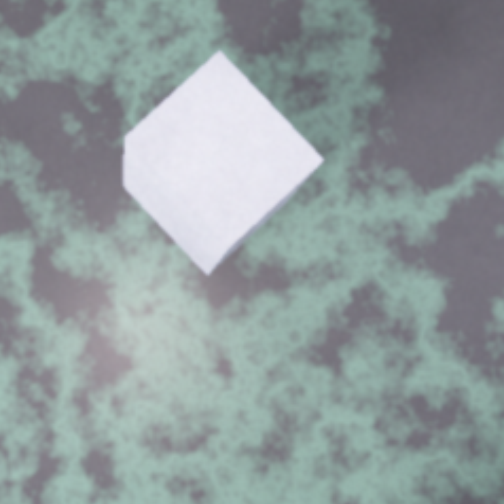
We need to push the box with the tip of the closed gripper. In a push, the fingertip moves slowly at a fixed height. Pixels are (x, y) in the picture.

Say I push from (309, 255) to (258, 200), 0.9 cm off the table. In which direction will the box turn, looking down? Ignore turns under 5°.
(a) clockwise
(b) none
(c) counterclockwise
c
